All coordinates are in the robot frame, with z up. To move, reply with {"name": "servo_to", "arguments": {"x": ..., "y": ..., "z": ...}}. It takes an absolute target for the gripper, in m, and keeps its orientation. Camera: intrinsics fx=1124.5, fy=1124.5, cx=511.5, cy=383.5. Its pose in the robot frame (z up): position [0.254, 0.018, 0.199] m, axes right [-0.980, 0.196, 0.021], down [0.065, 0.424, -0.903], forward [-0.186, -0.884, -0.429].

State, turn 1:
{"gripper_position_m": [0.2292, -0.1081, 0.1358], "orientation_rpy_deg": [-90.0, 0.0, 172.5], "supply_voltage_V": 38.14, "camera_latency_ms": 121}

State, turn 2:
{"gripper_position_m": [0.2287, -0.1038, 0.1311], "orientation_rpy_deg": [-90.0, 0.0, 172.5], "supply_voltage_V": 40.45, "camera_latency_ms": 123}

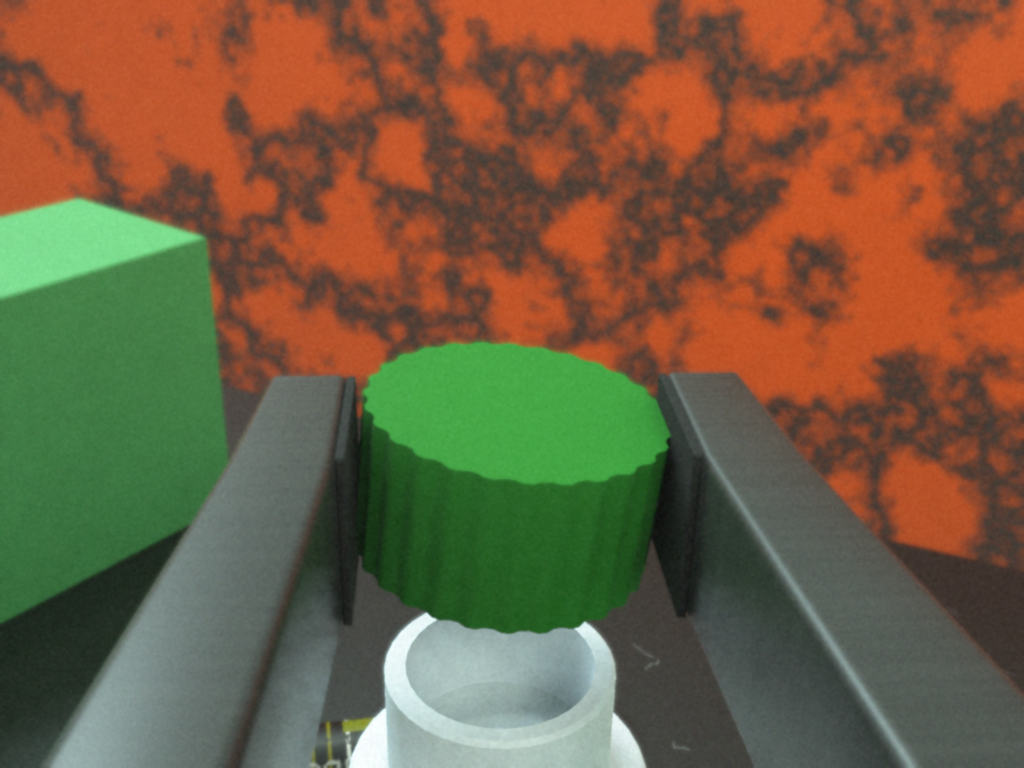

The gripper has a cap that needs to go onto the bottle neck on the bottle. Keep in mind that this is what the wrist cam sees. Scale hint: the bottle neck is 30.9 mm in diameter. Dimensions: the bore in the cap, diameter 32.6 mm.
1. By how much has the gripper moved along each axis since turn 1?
[-0.0005, 0.0043, -0.0047]
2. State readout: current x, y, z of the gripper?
[0.2287, -0.1038, 0.1311]
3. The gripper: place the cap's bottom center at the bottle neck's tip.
{"name": "servo_to", "arguments": {"x": 0.2282, "y": -0.1040, "z": 0.1119}}
